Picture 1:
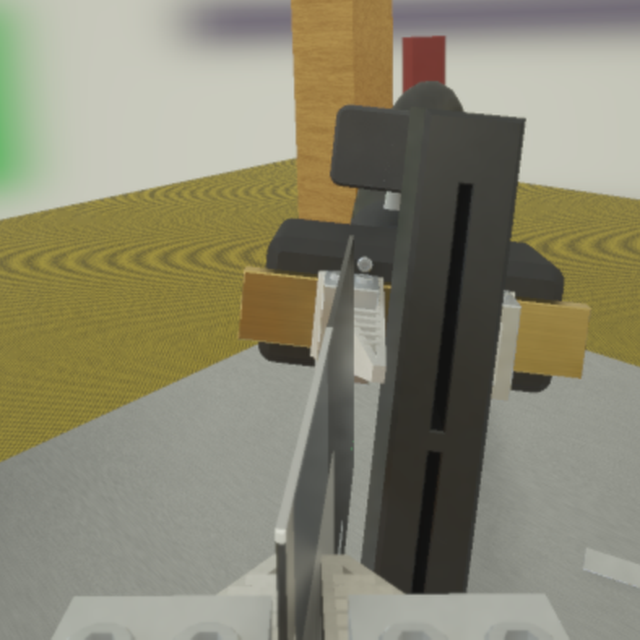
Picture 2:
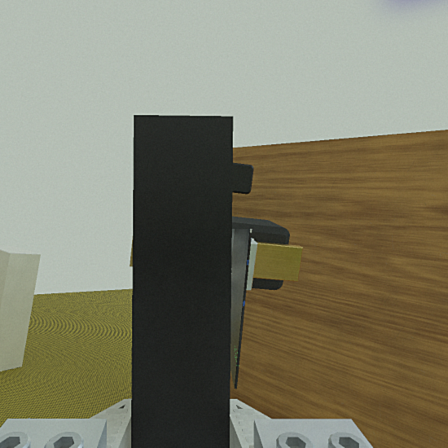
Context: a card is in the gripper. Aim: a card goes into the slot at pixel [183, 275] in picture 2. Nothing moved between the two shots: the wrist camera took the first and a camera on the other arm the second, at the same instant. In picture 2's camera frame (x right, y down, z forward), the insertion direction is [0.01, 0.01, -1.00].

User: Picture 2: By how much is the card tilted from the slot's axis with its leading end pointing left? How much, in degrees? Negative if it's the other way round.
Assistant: +1
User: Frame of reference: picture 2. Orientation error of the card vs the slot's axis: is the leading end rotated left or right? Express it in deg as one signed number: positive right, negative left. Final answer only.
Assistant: -1
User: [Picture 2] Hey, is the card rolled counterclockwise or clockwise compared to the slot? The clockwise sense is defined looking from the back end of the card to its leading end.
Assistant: counterclockwise
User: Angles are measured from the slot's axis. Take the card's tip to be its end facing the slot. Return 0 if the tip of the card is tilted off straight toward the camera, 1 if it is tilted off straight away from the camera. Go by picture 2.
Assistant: 0
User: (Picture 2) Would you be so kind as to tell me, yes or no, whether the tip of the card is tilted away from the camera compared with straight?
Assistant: No
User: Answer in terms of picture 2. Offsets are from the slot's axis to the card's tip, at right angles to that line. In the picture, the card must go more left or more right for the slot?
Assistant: More left
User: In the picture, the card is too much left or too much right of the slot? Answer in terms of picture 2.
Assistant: Too much right
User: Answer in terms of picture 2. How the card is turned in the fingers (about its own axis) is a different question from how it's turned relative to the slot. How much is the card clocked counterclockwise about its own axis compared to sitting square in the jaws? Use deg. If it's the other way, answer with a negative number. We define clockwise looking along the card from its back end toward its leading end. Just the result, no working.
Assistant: +1
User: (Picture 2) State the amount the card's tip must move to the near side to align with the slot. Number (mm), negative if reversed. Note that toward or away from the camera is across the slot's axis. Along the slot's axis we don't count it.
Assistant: +17.8
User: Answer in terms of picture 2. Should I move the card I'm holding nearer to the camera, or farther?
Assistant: I should move it nearer.
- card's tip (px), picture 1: (351, 354)
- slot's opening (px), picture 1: (451, 310)
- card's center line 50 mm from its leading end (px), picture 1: (327, 515)
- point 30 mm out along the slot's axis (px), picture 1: (477, 365)
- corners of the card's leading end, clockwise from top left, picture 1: (349, 241), (353, 241), (353, 460), (349, 460)
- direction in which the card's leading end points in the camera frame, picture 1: [0.12, -0.16, 0.98]
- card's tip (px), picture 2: (243, 307)
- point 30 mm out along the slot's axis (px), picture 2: (183, 258)
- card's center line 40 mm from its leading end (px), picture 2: (232, 287)
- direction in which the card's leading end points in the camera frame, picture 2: [-0.05, -0.08, -1.00]
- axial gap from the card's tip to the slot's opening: 2.4 mm
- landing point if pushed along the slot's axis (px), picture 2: (244, 310)
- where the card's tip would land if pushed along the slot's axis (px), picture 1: (351, 349)
